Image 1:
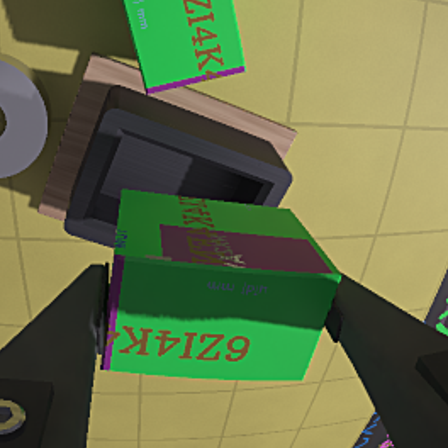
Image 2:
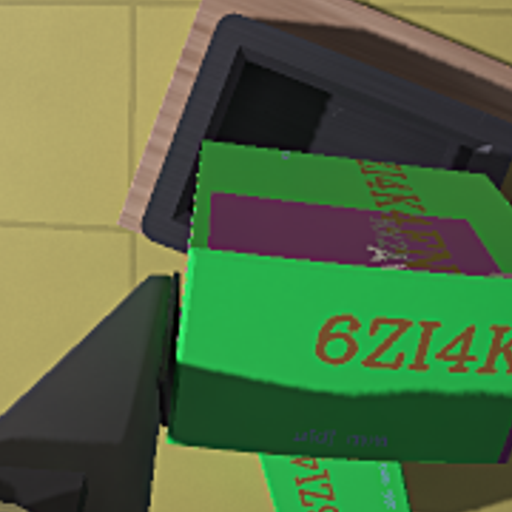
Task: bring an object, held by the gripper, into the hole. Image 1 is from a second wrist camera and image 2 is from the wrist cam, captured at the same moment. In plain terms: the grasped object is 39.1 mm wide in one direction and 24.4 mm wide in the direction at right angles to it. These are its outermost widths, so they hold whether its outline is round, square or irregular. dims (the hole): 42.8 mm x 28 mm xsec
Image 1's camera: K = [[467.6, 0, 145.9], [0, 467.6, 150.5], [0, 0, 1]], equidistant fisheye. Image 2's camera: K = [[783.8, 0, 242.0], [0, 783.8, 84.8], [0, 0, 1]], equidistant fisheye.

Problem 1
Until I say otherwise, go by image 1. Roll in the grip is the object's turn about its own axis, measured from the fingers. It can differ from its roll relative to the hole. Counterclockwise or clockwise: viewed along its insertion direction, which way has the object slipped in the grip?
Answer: It has slipped clockwise in the grip.
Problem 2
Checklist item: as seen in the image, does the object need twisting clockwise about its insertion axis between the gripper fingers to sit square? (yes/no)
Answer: No
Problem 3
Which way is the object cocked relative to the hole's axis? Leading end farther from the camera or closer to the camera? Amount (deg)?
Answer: 10° farther
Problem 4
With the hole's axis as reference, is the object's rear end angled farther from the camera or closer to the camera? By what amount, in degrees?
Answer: 10° closer
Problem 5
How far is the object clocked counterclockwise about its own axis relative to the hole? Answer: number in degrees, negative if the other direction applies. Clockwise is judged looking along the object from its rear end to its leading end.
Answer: 13
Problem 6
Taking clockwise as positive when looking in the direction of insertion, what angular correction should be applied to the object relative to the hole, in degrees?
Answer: 13°
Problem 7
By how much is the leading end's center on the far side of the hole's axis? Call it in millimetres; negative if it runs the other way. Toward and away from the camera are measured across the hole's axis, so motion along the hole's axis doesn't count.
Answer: -2
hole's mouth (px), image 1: [177, 204]
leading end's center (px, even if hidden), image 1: [198, 247]
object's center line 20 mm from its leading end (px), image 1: [210, 291]
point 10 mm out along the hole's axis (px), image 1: [180, 224]
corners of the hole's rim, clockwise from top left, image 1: [123, 136], [265, 186], [222, 261], [89, 221]
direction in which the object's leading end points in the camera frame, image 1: [-0.01, -0.25, 0.97]
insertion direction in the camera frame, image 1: [-0.02, -0.41, 0.91]
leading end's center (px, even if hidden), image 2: [332, 238]
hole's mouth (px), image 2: [333, 183]
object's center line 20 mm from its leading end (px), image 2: [351, 311]
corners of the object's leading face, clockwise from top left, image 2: [206, 143], [478, 176], [441, 319], [187, 295]
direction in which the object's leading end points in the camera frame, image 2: [-0.01, -0.25, 0.97]
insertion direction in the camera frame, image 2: [0.00, -0.07, 1.00]
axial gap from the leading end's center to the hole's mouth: 24 mm
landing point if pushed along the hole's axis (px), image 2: [316, 200]
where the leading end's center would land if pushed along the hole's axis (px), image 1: [188, 195]
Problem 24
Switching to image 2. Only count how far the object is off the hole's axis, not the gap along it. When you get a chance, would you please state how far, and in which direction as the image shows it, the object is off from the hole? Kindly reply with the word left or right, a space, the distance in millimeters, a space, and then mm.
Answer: left 3 mm
